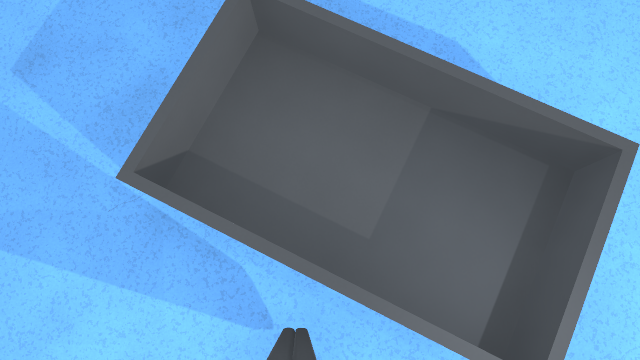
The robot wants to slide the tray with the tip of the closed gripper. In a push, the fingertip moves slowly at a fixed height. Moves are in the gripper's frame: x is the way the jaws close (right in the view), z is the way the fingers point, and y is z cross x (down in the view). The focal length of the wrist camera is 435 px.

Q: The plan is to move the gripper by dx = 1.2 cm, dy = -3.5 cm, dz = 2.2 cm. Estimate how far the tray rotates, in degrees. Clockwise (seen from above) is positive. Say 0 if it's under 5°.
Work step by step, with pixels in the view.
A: The push goes from (295, 342) to (332, 214).
In the view, it goes mostly up.
The center of mass is at (371, 176).
The push's line passes left of the center of mass.
Pushing up, left of the center of mass, turns it clockwise.
Answer: 7

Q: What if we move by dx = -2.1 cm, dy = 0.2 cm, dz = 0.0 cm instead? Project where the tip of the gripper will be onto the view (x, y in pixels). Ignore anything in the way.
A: (231, 347)
